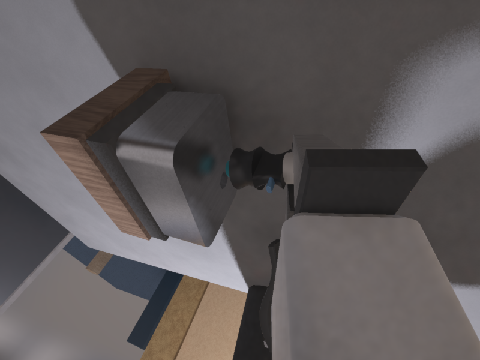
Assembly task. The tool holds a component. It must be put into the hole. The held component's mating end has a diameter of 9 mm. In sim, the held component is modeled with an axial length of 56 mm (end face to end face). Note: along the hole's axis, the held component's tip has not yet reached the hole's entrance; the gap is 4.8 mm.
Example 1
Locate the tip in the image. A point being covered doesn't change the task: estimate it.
x=229, y=168
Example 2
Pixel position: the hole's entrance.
x=224, y=179
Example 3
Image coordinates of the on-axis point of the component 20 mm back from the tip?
x=266, y=168
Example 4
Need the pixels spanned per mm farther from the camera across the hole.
0.7
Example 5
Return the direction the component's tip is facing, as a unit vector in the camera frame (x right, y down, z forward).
[-0.88, -0.02, 0.47]
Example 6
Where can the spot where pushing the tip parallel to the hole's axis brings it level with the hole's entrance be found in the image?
x=221, y=167
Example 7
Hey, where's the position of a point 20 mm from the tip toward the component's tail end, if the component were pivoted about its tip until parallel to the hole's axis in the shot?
x=267, y=175
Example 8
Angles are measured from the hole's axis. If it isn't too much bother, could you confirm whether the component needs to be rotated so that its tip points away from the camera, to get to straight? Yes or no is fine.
No
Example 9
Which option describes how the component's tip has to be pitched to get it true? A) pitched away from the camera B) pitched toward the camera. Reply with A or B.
B
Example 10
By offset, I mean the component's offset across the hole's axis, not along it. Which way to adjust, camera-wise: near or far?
Far.
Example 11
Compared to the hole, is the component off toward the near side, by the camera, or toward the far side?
Toward the near side, 7.3 mm.
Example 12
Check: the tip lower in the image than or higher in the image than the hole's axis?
higher
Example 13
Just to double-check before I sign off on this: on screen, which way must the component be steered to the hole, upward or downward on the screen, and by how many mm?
Downward, 6.3 mm
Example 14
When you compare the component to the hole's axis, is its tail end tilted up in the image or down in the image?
up
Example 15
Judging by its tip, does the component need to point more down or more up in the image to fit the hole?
up
